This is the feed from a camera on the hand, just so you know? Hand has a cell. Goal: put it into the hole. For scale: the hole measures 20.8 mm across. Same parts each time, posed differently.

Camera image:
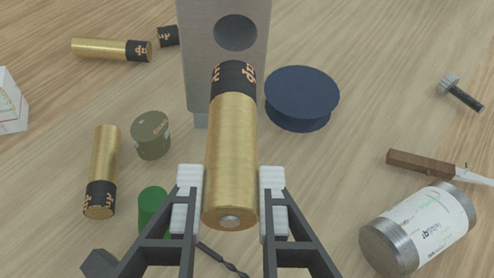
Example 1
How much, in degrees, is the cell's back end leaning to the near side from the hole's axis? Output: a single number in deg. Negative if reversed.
0
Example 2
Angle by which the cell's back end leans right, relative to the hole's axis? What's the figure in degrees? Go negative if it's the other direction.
0
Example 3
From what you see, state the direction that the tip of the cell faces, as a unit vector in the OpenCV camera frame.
[0.00, -0.78, 0.62]

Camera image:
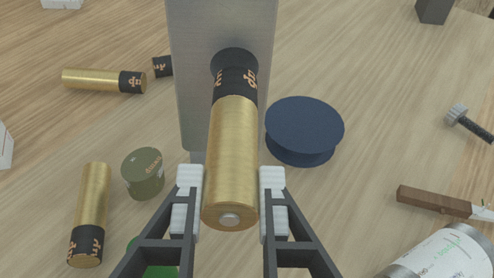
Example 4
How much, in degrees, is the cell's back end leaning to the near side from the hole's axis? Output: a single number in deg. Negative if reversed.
1
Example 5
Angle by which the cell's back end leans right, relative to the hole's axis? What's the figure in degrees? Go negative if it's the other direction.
-1
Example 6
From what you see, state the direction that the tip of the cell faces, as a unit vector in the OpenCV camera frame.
[0.01, -0.74, 0.68]

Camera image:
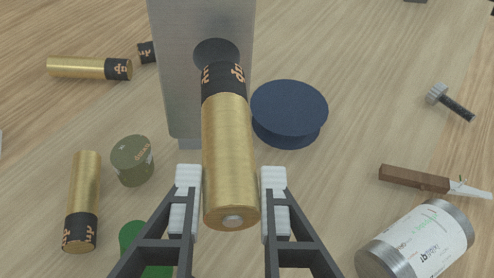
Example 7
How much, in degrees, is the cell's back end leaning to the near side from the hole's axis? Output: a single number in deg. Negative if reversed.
0
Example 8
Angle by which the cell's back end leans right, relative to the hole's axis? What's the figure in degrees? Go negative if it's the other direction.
2
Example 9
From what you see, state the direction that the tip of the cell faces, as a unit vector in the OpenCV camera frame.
[-0.09, -0.78, 0.62]

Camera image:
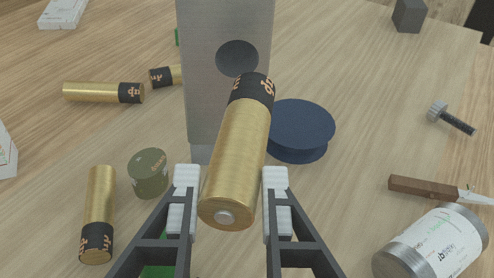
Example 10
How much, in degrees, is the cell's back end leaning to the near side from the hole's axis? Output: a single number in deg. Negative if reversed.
1
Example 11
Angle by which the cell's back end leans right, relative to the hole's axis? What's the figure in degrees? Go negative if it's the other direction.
-13
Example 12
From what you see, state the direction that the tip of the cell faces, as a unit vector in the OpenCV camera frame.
[0.15, -0.69, 0.71]
